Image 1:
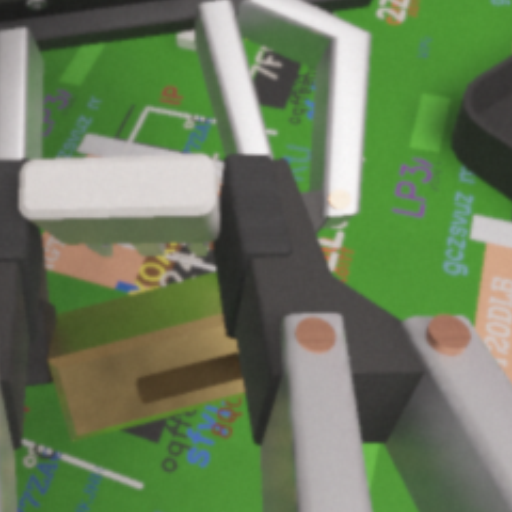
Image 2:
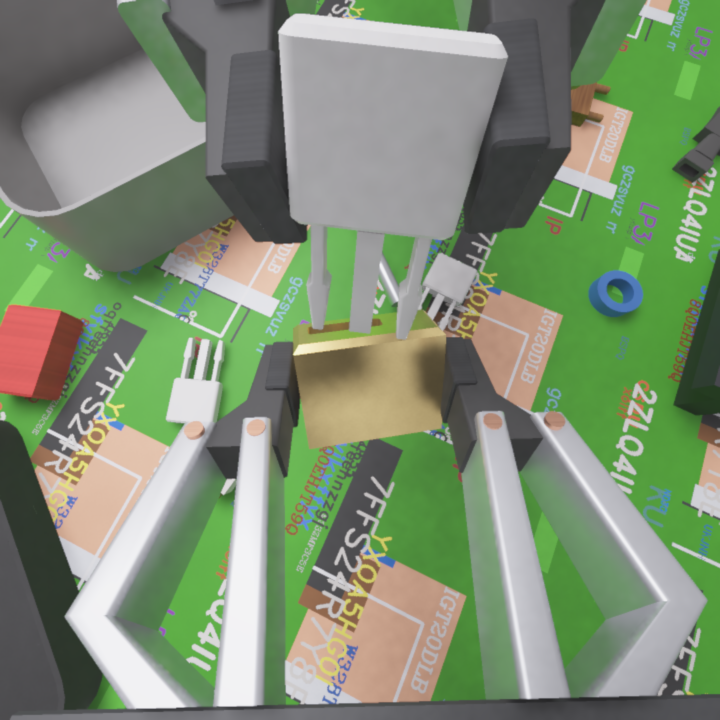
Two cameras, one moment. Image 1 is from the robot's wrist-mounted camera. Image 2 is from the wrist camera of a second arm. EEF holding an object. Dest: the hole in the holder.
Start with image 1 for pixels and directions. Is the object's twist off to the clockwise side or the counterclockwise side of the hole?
clockwise
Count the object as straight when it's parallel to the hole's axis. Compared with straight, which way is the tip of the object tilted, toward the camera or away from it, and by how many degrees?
Away from the camera, 22°
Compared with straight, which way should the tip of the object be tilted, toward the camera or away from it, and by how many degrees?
Toward the camera, 22°
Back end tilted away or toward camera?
toward
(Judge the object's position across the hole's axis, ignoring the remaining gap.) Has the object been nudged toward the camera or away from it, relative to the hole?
Toward it
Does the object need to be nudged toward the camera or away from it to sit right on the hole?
Away from it
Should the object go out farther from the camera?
Yes
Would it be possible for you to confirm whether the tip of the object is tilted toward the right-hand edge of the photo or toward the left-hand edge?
It is tilted toward the right-hand edge.
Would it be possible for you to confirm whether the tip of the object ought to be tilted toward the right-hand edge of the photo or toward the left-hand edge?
It ought to be tilted toward the left-hand edge.
